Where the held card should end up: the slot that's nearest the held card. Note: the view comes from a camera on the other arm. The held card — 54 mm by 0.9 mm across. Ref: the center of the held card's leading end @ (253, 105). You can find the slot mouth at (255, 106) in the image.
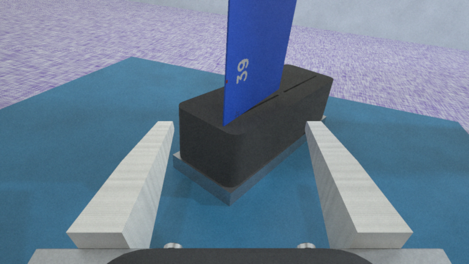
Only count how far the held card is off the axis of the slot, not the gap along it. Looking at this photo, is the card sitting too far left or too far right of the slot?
It's sitting too far left.

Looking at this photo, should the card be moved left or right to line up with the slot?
It should be moved right.

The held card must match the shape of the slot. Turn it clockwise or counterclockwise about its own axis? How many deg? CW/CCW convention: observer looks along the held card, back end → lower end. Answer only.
0°

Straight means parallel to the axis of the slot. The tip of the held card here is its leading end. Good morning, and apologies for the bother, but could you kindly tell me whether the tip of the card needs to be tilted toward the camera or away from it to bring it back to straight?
Toward

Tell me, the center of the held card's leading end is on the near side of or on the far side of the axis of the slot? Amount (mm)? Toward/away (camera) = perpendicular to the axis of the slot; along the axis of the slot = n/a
near side, 7 mm

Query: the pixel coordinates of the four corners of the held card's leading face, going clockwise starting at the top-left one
(224, 124), (276, 89), (277, 89), (225, 125)

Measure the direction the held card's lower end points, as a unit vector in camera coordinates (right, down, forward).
[-0.08, 0.75, 0.65]

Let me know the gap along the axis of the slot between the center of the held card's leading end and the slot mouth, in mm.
4 mm

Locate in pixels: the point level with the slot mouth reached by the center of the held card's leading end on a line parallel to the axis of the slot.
(252, 111)

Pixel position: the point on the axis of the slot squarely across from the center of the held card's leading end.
(256, 101)
